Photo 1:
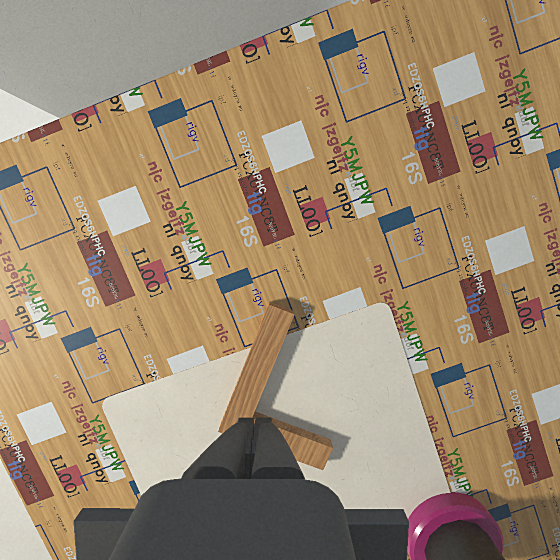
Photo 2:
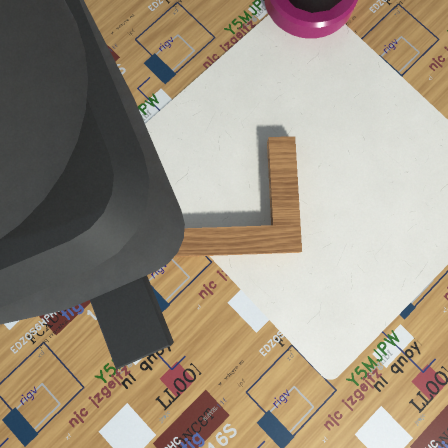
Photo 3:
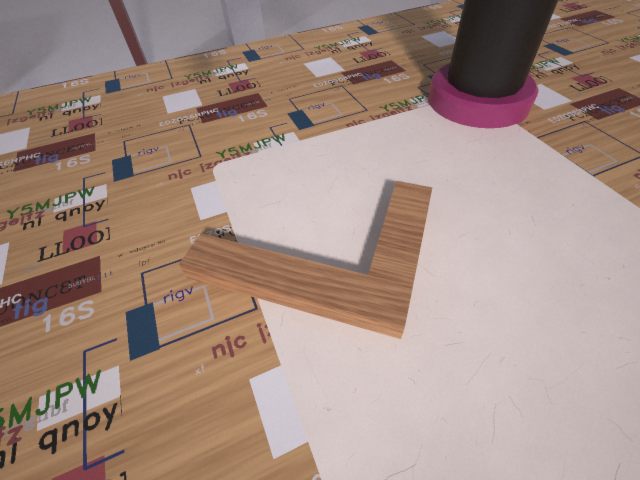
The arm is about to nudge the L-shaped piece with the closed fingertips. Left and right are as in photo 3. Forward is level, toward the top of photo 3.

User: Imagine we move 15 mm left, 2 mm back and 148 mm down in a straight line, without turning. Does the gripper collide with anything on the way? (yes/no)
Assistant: no
